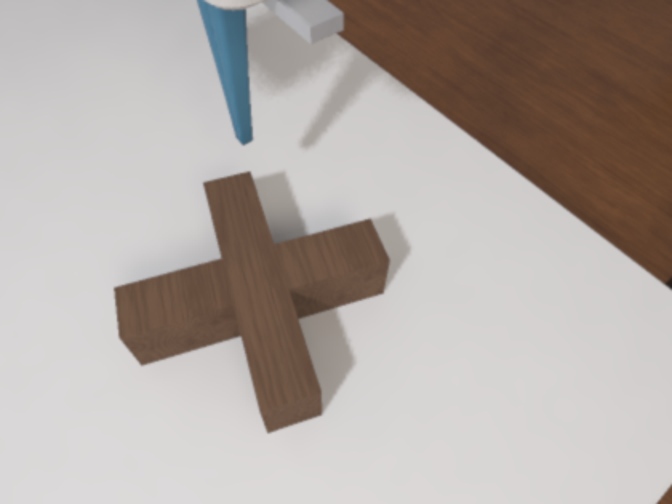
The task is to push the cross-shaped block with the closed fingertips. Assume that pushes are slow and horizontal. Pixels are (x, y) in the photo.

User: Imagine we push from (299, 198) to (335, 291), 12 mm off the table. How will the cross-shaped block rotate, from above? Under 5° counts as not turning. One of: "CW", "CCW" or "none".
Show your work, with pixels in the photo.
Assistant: In the photo, it goes mostly down.
The center of mass is at (258, 290). Projected to the push's height, it's at (259, 294).
The push's line passes right of the center of mass.
Pushing down, right of the center of mass, turns it clockwise.
Answer: CW
